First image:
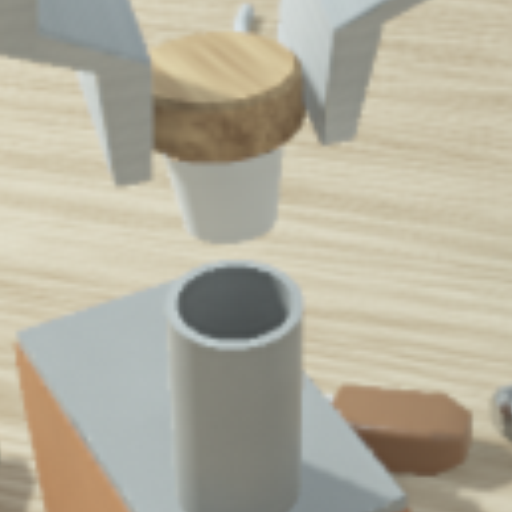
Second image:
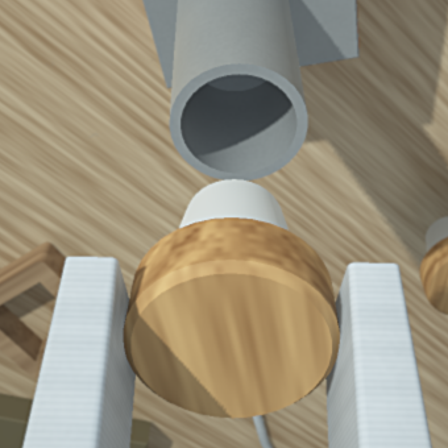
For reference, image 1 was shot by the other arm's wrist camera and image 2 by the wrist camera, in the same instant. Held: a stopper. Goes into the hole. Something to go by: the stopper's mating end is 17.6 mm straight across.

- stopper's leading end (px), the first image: (231, 220)
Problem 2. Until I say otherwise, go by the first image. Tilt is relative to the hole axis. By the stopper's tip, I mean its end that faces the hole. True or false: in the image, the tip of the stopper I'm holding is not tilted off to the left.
True
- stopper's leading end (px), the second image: (234, 222)
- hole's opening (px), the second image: (238, 126)
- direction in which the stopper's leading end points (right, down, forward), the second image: [-0.01, -0.64, 0.77]
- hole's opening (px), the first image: (235, 302)
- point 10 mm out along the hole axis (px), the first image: (234, 254)
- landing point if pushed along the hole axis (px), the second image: (231, 140)
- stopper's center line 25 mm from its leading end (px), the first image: (215, 72)
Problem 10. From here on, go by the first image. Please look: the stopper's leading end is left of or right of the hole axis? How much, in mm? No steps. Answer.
left, 0.3 mm
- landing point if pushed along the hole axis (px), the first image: (233, 314)
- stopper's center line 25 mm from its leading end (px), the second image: (231, 345)
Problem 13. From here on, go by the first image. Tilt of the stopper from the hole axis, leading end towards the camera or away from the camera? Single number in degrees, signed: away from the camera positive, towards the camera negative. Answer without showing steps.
-7
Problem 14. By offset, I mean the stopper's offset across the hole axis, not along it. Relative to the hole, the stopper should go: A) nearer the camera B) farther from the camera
B
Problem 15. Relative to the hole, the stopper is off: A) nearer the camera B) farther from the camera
A
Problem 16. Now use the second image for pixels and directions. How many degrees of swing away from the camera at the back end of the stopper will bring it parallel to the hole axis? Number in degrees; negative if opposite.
8
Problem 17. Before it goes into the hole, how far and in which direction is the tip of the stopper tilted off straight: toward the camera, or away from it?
8° away from the camera
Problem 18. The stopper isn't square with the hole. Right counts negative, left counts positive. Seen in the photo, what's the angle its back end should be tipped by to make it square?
-2°
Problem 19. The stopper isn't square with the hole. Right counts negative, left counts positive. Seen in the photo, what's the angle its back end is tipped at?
2°
